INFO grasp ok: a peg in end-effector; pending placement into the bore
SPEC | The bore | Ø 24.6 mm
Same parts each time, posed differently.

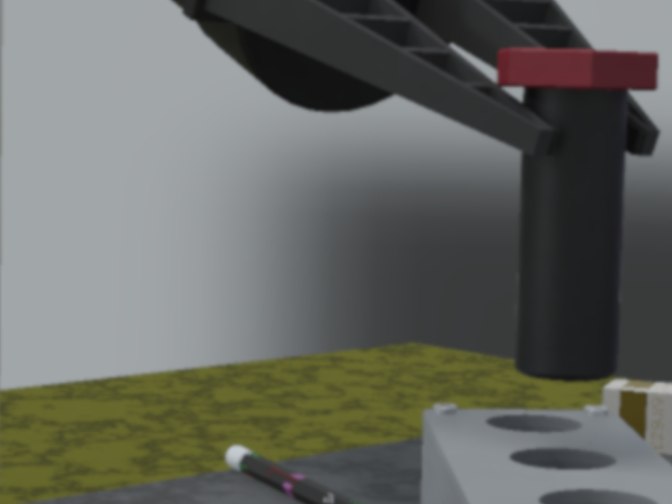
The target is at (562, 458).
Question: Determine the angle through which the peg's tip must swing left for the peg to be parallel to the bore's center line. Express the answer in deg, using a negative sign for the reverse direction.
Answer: 0
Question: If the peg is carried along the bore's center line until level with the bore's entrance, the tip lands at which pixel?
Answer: (562, 458)
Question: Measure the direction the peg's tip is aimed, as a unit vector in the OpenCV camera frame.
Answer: [-0.03, 1.00, 0.08]

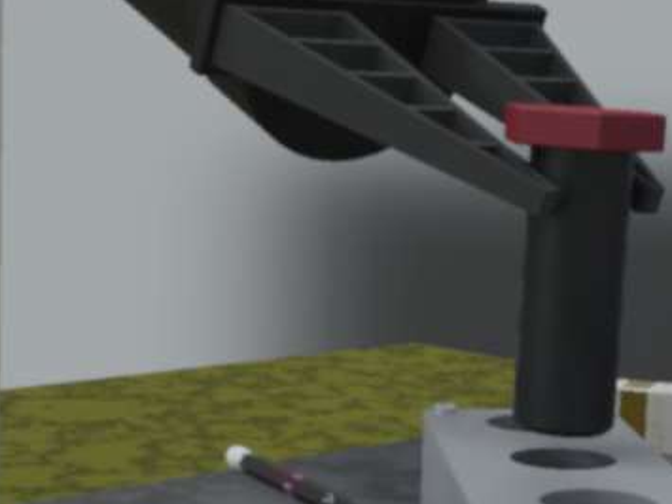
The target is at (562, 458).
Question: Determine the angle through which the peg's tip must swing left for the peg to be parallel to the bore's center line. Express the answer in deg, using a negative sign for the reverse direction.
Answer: -2
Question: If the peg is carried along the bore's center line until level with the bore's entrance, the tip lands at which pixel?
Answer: (561, 456)
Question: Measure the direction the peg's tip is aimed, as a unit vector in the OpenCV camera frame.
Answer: [-0.06, 0.99, 0.10]

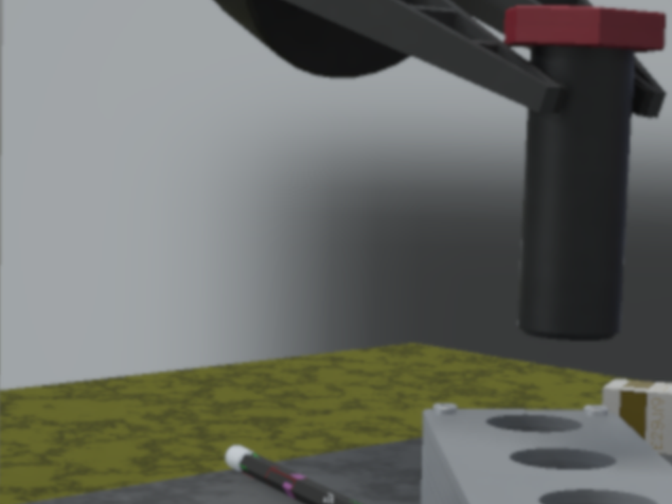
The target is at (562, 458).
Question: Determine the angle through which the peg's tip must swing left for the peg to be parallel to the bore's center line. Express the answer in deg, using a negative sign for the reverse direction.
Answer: -1
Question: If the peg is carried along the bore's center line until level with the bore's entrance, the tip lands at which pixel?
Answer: (564, 458)
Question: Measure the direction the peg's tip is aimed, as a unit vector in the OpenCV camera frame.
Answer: [-0.04, 1.00, 0.07]

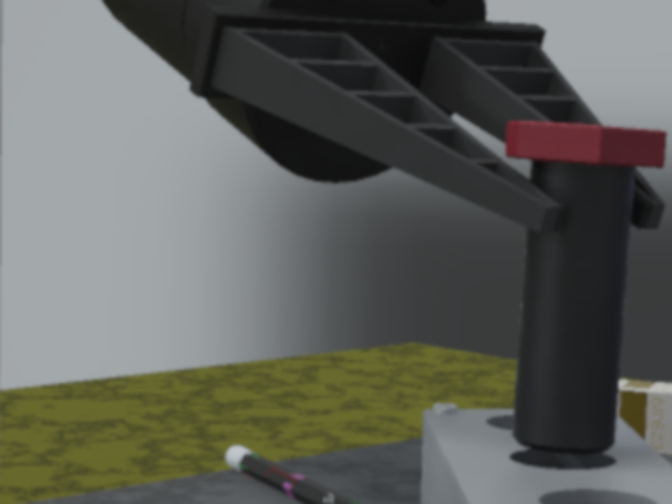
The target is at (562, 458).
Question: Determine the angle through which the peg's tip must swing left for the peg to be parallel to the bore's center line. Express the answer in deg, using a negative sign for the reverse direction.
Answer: -2
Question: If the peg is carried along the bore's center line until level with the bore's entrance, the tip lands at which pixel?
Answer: (562, 458)
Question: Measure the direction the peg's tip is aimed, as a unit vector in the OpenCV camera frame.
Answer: [-0.07, 1.00, 0.05]

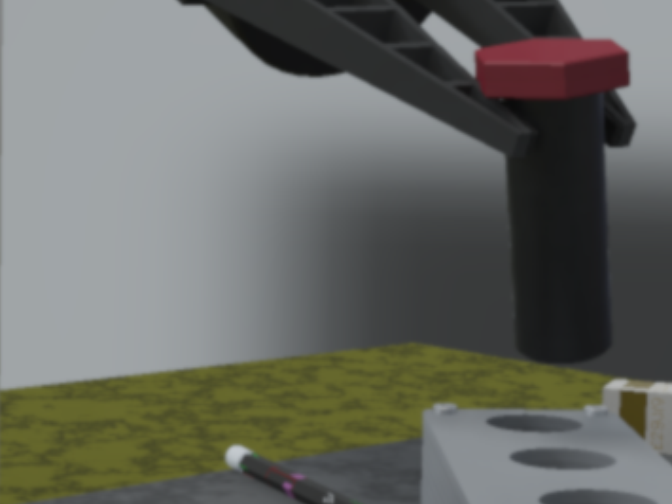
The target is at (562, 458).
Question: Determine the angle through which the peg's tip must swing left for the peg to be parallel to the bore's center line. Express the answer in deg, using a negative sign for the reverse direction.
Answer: 4
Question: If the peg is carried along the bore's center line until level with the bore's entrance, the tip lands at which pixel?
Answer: (561, 437)
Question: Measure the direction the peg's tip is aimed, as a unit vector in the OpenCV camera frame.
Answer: [0.07, 0.96, 0.25]

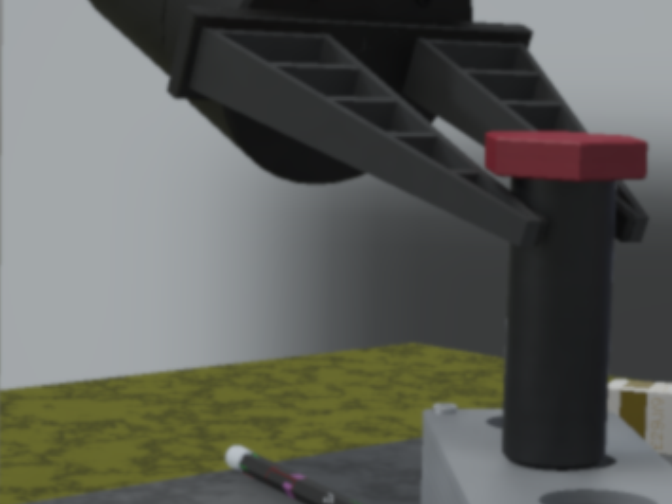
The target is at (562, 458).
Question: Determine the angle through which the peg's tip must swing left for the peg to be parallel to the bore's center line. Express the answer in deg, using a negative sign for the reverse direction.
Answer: 0
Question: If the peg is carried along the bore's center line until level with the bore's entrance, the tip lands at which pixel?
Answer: (553, 462)
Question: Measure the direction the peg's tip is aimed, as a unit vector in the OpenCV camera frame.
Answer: [-0.03, 0.99, 0.12]

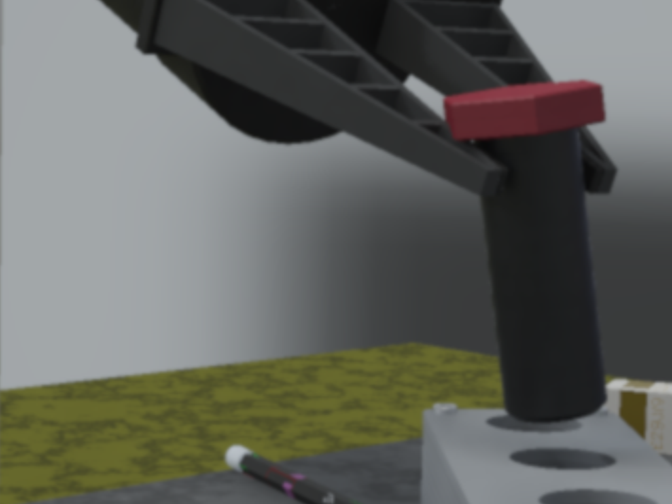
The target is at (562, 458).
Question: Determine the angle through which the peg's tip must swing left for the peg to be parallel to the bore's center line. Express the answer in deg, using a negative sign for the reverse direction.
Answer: 8
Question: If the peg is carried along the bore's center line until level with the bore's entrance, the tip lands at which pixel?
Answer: (555, 459)
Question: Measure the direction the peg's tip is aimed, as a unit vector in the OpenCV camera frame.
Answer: [0.12, 0.98, 0.14]

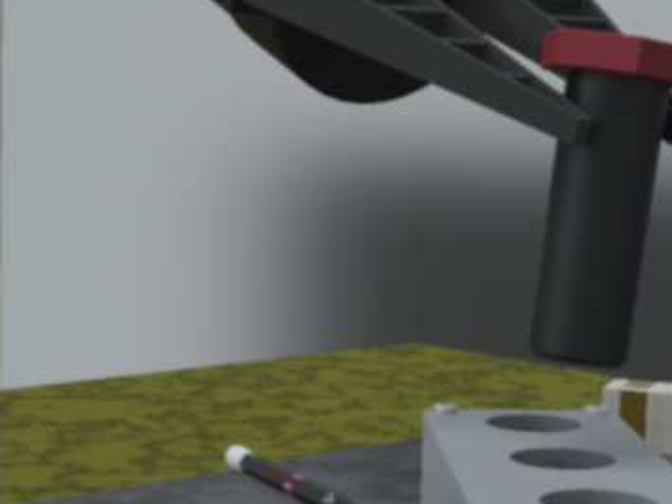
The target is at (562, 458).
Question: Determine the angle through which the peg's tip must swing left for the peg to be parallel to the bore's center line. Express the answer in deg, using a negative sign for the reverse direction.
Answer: -7
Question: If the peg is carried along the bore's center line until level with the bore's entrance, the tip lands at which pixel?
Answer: (572, 458)
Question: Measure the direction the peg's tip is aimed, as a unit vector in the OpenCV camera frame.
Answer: [-0.15, 0.99, 0.03]
